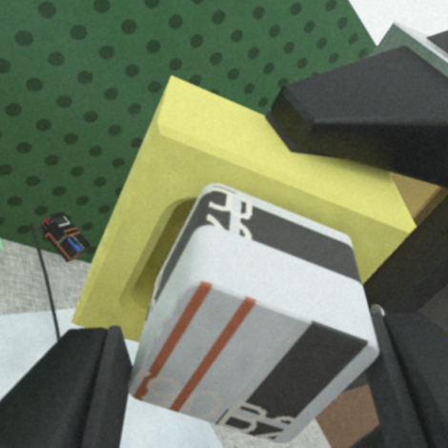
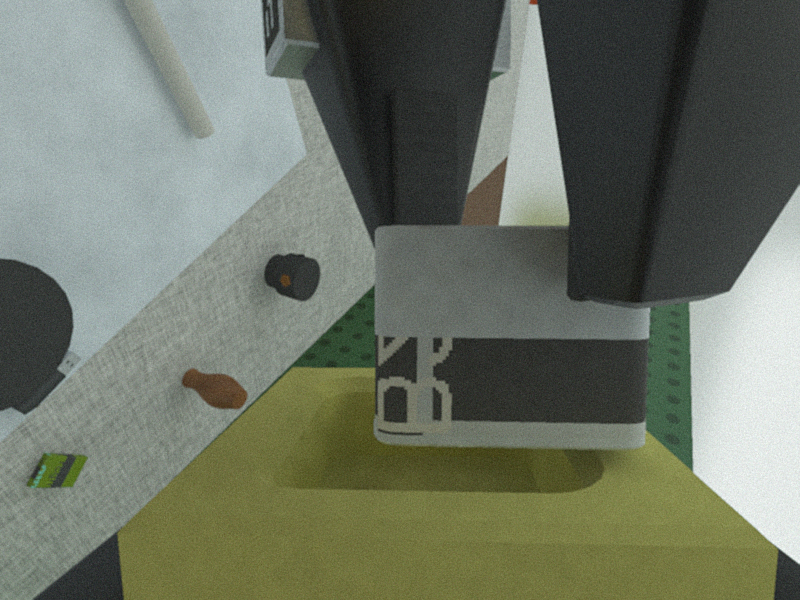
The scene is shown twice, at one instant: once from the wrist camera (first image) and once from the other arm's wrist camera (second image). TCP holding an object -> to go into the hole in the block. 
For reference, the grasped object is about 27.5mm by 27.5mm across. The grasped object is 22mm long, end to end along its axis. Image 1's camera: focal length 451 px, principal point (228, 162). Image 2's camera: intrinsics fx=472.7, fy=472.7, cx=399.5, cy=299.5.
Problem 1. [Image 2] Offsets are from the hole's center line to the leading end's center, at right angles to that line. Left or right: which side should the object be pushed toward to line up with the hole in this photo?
left
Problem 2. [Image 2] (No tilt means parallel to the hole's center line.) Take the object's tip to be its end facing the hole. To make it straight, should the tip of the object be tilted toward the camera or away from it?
The tip should be tilted 4° away from the camera.
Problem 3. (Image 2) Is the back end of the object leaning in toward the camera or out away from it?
away
